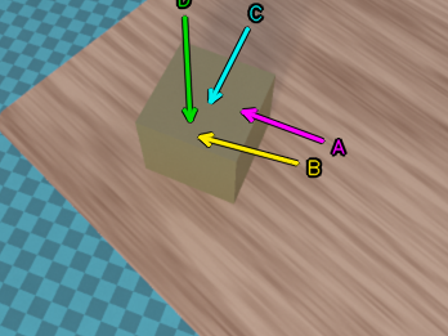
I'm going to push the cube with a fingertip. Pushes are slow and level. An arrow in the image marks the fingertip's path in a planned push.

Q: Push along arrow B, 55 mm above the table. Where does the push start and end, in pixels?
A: From (296, 163) to (200, 137)

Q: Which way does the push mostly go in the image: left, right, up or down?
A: left

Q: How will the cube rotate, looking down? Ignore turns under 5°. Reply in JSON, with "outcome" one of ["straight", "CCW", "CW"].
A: {"outcome": "CW"}
